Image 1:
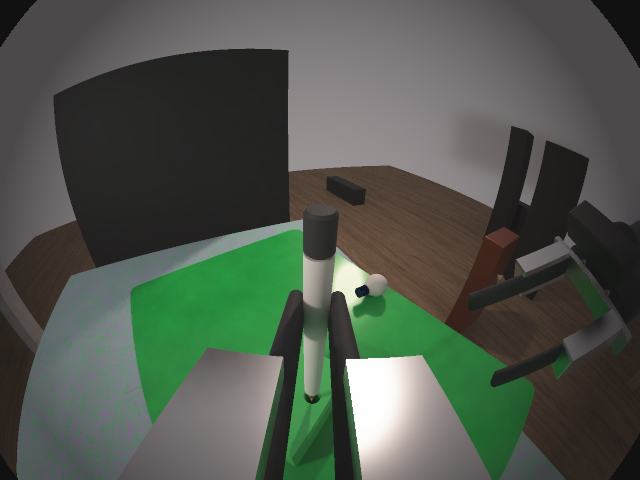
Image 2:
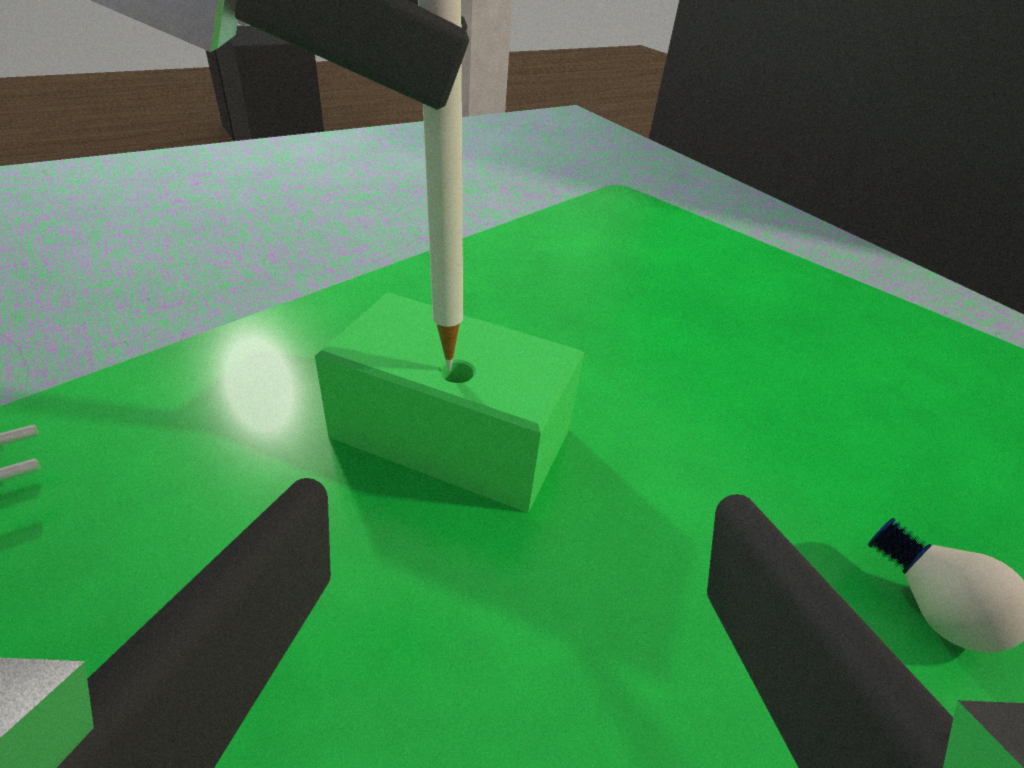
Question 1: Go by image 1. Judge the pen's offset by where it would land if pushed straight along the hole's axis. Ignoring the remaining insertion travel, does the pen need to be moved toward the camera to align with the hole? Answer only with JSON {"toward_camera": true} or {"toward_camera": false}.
{"toward_camera": false}
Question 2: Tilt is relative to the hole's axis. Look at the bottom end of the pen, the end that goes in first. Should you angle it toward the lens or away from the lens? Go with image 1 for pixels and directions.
toward
